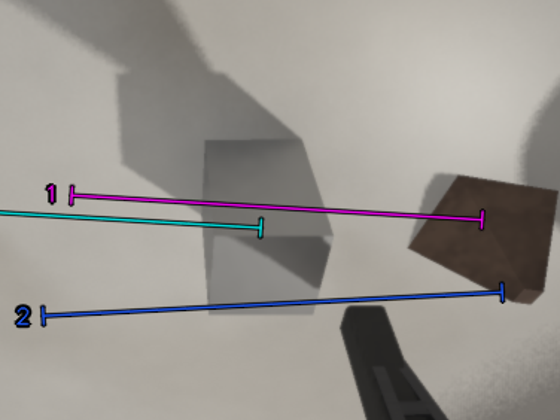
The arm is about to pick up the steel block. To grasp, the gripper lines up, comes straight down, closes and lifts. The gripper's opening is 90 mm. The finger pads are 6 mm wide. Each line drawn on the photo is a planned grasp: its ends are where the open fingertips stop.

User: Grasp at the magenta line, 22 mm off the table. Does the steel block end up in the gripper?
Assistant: Yes.
